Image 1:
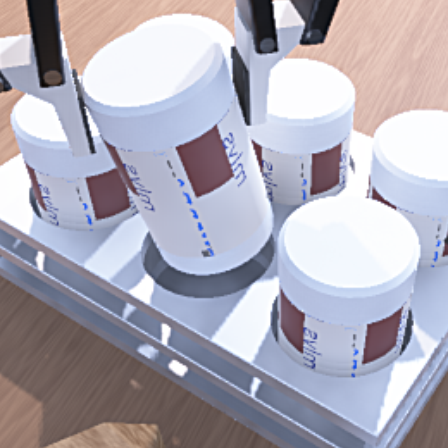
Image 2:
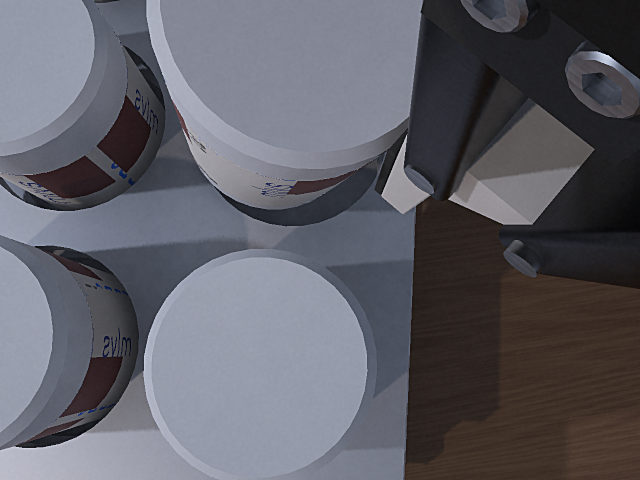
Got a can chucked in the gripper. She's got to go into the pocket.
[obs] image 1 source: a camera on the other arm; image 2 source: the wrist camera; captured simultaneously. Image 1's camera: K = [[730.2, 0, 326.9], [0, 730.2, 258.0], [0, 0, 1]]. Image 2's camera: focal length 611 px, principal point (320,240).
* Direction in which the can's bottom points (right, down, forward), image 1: [0.15, 0.63, 0.76]
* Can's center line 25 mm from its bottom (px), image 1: (197,184)
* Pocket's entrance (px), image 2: (292,134)
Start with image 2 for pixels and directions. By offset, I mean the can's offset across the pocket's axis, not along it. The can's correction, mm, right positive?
5 mm
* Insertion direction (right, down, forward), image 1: [-0.05, 0.68, 0.73]
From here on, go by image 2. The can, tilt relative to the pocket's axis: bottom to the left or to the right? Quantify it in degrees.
7° left
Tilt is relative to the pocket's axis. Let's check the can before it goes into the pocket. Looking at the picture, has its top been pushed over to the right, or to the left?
Right
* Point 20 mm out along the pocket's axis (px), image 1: (204,208)
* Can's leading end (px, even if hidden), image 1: (217,231)
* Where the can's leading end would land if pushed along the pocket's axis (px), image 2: (274,131)
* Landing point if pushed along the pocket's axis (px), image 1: (217,240)
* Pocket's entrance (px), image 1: (208,247)
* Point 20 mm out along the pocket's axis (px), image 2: (288,104)
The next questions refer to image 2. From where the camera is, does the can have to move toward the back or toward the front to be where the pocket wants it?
front
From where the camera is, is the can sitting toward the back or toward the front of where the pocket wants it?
back
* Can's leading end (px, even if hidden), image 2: (273,124)
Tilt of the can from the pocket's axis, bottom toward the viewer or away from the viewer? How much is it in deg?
10° away
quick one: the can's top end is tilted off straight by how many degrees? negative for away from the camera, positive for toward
+10°
